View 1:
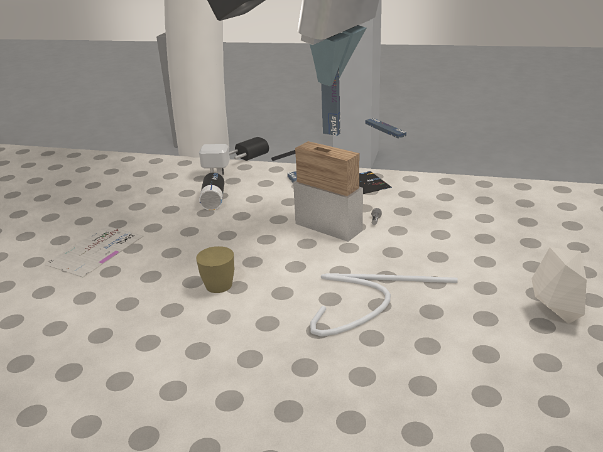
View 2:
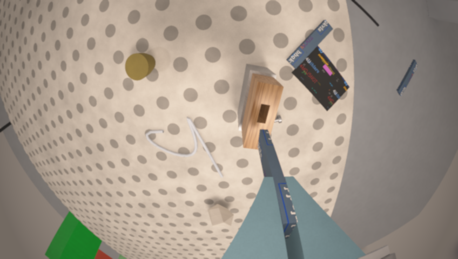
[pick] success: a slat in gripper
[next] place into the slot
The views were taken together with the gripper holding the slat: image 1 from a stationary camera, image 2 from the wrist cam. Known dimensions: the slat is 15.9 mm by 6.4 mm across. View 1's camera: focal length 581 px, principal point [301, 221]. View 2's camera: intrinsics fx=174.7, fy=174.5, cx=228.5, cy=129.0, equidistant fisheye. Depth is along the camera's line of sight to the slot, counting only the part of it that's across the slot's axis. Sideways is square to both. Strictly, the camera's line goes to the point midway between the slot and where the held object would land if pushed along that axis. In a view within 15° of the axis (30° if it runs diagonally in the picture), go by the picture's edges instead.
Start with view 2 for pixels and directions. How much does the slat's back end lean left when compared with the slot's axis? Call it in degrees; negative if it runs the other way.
0.0

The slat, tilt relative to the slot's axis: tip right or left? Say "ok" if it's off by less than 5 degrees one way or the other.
ok

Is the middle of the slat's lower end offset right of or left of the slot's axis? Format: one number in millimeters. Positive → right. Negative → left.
-6.8

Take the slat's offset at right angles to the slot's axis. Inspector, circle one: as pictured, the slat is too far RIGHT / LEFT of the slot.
Left

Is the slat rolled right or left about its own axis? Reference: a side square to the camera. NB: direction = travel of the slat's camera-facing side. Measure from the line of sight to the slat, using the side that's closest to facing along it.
Right

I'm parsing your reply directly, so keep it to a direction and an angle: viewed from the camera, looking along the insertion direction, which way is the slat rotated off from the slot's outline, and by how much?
counterclockwise 7.5°

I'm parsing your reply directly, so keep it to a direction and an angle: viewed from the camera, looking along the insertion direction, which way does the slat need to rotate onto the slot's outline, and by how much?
clockwise 7.5°

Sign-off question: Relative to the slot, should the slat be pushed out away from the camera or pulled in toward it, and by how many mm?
In toward the camera, 10.3 mm

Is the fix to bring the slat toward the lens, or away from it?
Toward the lens, 10.3 mm.
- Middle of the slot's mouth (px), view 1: [322, 149]
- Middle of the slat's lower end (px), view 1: [331, 133]
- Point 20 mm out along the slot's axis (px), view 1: [321, 130]
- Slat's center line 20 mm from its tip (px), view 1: [331, 114]
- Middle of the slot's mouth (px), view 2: [263, 113]
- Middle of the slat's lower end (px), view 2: [262, 138]
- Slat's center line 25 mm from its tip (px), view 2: [268, 157]
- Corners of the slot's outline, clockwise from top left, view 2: [261, 103], [270, 105], [265, 123], [256, 122]
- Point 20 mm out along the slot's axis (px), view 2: [267, 124]
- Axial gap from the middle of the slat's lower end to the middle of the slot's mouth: 19.6 mm
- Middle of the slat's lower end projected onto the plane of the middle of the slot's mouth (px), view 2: [259, 126]
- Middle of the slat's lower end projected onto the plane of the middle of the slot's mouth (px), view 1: [331, 152]
